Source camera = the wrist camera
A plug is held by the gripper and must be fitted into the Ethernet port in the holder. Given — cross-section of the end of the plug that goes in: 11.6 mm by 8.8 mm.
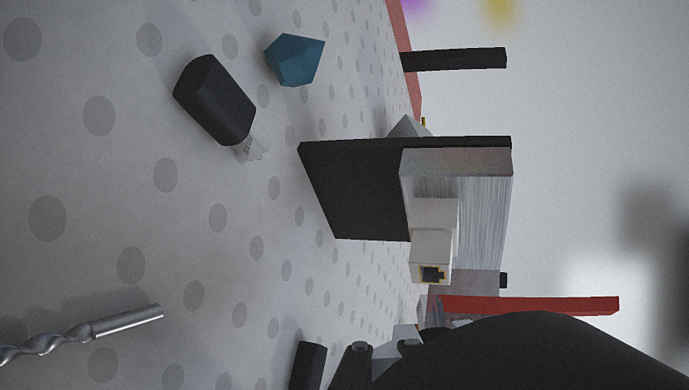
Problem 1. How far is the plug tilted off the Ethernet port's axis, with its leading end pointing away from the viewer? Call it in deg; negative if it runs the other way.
2
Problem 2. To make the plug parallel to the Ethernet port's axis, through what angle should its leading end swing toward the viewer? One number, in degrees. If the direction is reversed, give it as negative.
2
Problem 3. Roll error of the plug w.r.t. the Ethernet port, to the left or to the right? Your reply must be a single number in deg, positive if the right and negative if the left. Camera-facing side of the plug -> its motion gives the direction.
13
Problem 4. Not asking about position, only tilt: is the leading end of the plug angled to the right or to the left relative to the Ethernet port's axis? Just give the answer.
Left
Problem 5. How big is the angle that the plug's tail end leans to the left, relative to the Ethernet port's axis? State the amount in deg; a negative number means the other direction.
-15
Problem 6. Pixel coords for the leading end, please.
(426, 301)
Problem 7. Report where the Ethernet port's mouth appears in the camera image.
(429, 274)
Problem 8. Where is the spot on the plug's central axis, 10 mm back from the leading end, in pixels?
(429, 324)
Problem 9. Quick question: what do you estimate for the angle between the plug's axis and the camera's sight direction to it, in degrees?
63
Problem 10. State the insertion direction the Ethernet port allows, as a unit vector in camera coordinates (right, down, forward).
[0.24, -0.73, 0.64]
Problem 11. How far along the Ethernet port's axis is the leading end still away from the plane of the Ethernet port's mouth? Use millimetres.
12.1 mm
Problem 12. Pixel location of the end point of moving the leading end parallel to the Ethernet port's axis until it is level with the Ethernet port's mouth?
(429, 274)
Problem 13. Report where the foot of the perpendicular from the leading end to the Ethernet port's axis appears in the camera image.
(426, 301)
